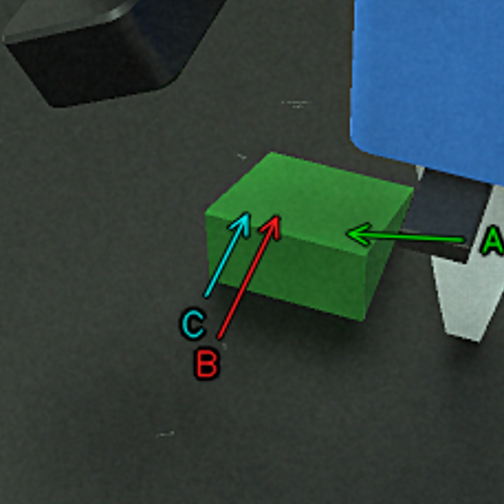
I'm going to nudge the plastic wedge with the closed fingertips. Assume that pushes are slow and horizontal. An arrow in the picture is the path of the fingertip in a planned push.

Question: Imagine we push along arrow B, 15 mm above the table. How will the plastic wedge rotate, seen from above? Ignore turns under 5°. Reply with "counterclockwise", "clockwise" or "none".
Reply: clockwise
